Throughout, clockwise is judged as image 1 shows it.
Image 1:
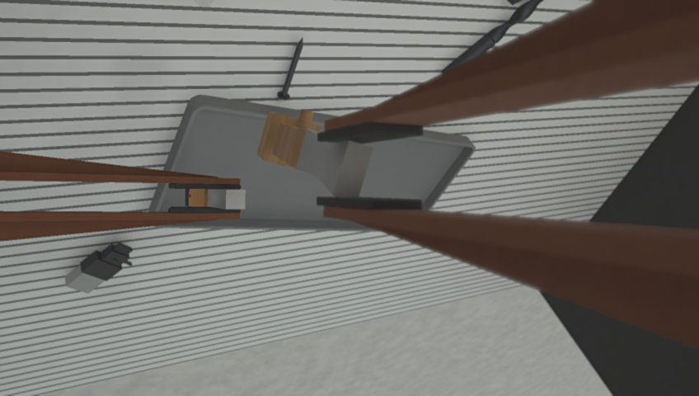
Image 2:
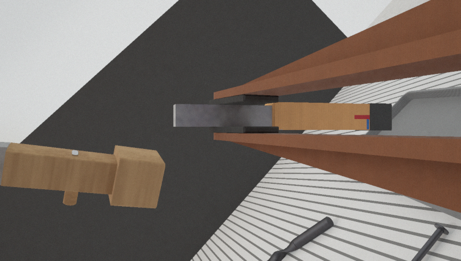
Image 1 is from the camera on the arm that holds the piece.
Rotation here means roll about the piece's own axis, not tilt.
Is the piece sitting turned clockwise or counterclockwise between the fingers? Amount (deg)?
clockwise, 14°
